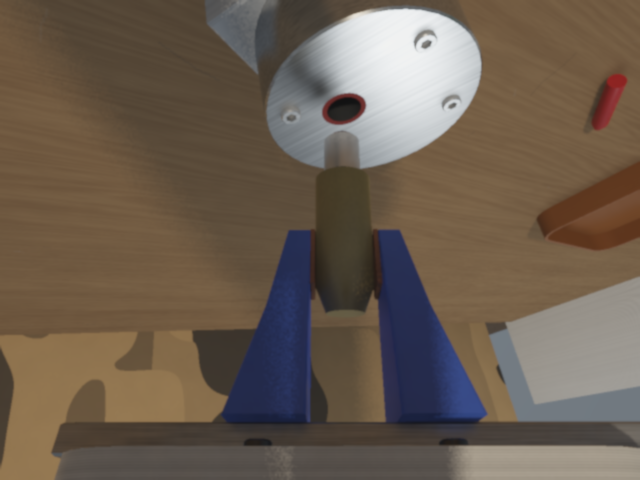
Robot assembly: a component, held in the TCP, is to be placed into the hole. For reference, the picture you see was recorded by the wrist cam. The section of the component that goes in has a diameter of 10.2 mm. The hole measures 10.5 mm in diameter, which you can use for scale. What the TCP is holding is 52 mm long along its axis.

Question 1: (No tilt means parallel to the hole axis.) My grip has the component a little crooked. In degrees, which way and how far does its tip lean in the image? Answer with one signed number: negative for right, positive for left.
-10°

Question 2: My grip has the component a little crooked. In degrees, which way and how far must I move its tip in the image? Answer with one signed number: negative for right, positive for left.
10°

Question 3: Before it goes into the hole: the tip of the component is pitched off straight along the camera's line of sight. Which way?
Toward the lens

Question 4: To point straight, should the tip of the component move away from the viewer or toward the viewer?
away

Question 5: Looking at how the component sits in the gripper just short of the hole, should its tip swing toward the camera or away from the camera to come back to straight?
Its tip should swing 2° away from the camera.

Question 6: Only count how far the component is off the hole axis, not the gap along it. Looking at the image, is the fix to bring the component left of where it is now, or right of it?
The fix is to bring it right.
